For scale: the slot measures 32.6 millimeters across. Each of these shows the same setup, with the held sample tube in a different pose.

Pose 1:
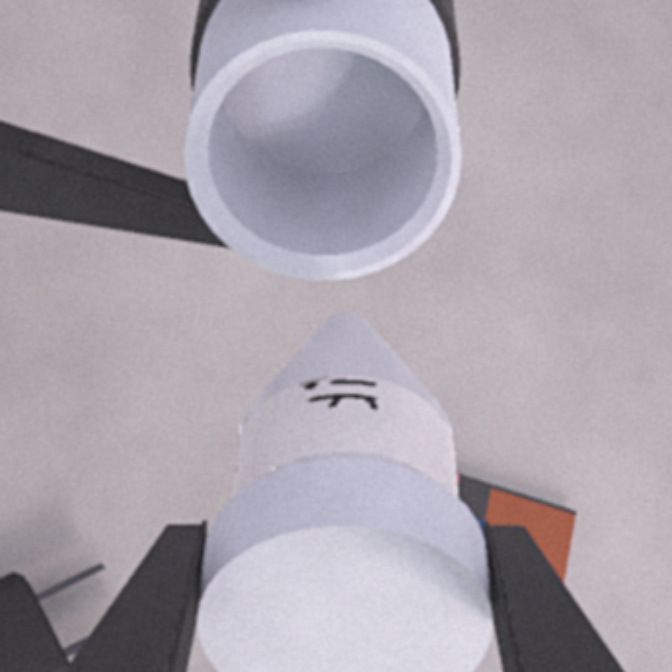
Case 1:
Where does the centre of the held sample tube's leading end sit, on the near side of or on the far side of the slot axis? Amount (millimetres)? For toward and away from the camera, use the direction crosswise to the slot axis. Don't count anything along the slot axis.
21.9 mm to the far side
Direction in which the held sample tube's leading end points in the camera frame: [0.01, -0.71, 0.70]

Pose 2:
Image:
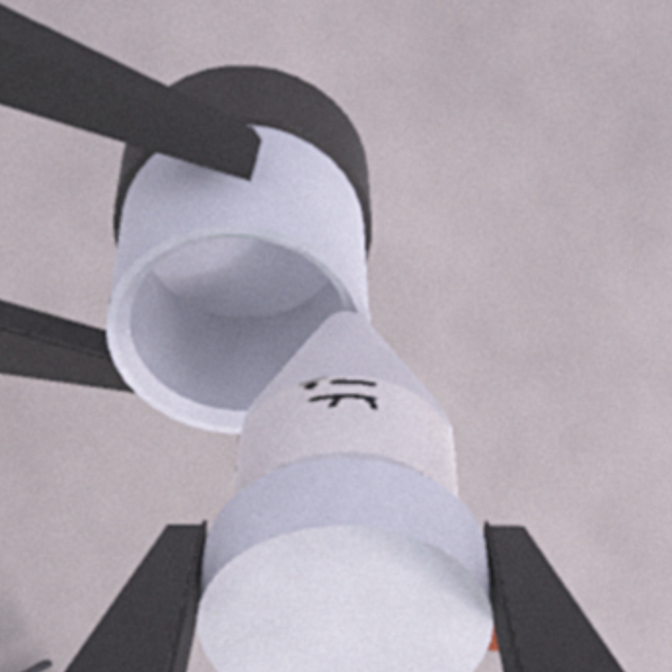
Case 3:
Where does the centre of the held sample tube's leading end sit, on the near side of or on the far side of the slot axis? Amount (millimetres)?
1.7 mm to the near side
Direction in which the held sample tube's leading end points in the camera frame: [0.01, -0.71, 0.70]

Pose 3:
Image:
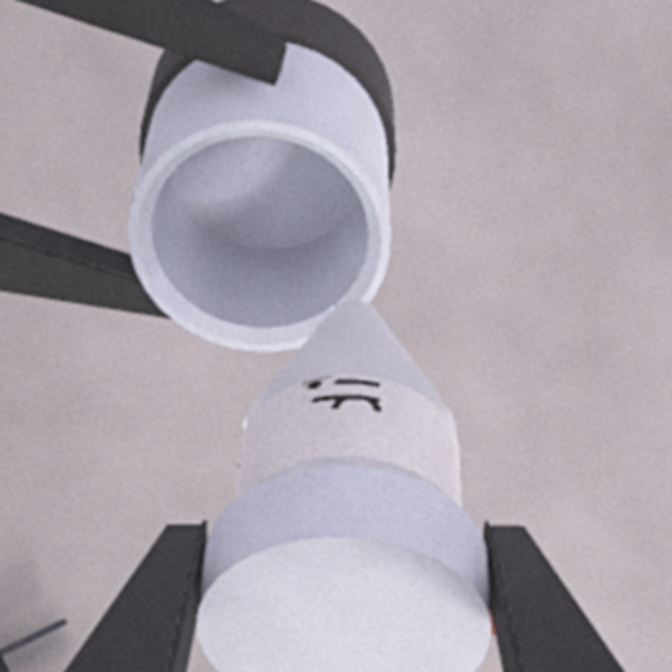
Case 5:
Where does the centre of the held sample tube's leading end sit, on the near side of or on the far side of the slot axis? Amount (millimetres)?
5.6 mm to the far side
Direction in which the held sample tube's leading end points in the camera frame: [0.03, -0.75, 0.66]

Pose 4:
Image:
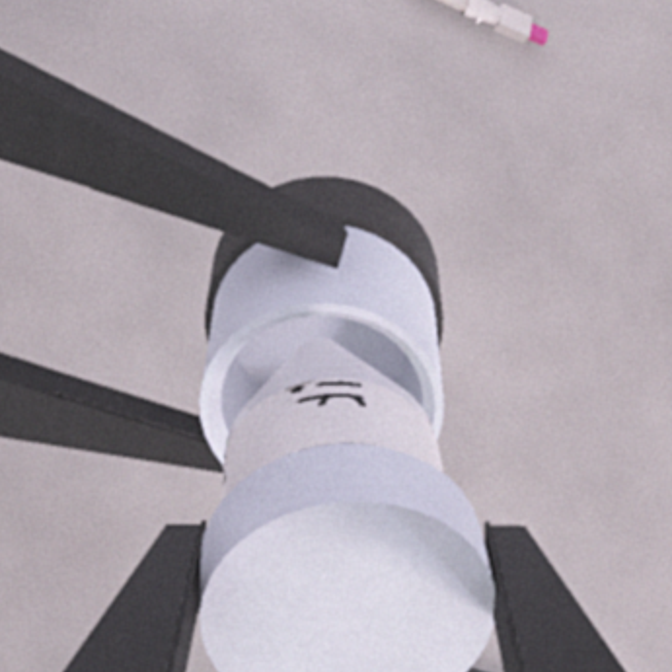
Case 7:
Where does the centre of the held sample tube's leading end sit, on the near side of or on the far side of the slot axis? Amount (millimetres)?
13.6 mm to the near side
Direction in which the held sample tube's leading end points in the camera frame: [-0.07, -0.63, 0.78]

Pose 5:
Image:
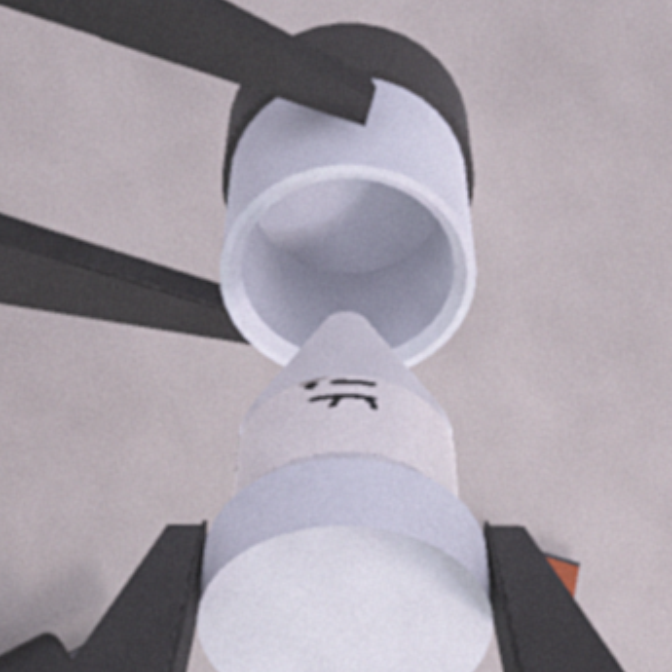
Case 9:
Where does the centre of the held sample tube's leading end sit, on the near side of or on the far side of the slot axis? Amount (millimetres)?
1.8 mm to the far side
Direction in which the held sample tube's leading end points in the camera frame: [0.01, -0.71, 0.70]

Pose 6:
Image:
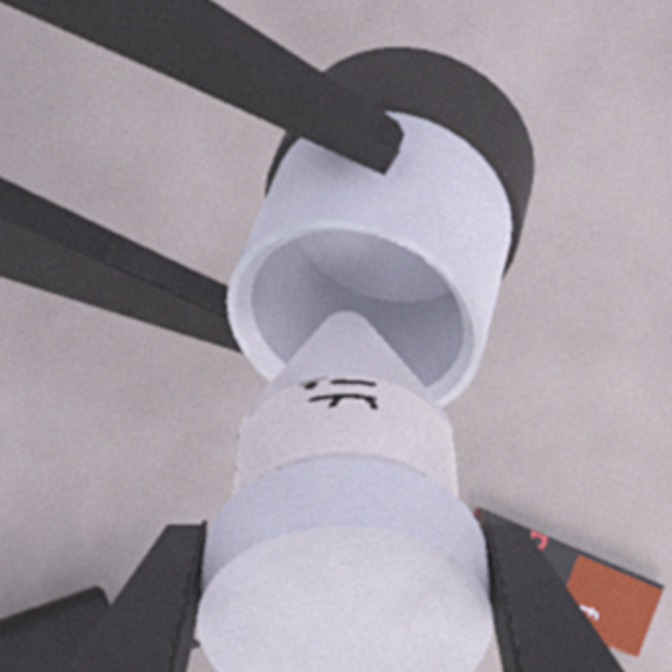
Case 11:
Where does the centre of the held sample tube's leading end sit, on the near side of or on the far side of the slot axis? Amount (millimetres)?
0.4 mm to the near side
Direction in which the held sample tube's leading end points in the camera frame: [0.01, -0.71, 0.70]

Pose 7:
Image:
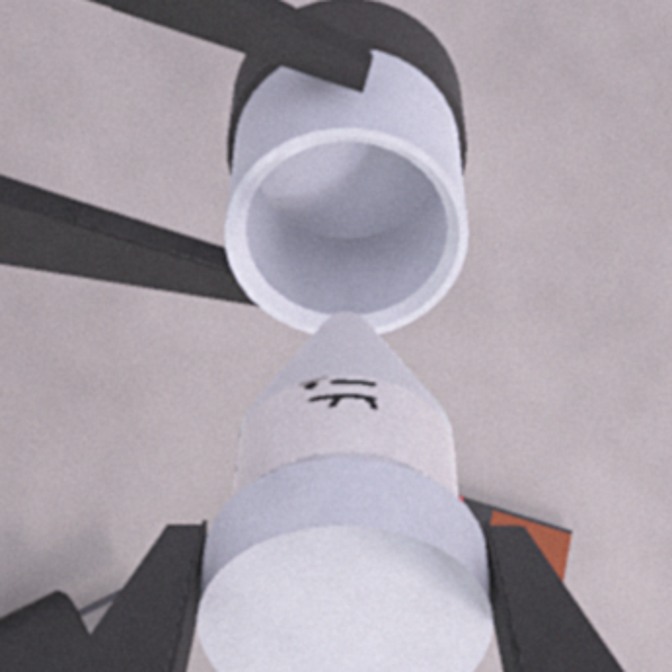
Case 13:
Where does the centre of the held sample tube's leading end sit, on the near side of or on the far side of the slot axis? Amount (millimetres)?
0.0 mm
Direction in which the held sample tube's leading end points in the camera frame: [0.01, -0.71, 0.70]

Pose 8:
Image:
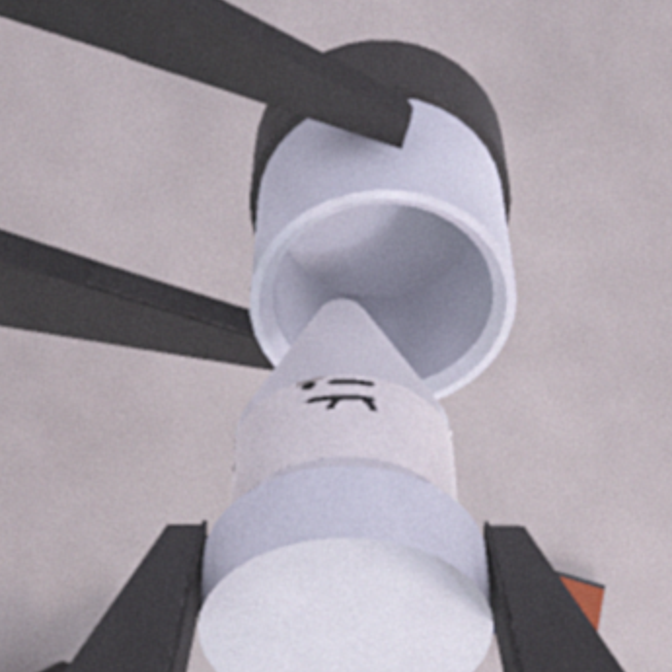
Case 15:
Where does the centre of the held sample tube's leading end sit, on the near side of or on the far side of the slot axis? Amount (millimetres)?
0.7 mm to the far side
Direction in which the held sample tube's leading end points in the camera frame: [0.00, -0.75, 0.66]
